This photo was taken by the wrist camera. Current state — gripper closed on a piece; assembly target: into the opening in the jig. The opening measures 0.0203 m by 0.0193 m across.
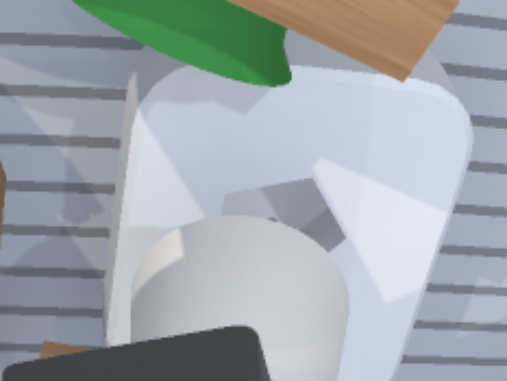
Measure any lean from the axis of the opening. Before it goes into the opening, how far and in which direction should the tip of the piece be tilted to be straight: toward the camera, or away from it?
3° toward the camera

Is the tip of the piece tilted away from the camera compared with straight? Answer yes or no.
yes

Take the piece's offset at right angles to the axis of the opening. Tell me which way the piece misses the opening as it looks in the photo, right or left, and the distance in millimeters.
Left, 5.5 millimeters

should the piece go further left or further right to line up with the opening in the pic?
further right

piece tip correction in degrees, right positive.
-9

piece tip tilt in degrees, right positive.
9

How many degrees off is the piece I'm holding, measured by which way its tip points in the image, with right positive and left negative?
9°

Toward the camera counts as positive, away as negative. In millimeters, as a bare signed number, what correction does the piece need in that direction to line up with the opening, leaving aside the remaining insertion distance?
-1.6

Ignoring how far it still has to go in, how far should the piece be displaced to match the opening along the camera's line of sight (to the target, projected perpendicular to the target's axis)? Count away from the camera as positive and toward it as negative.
+1.6 mm
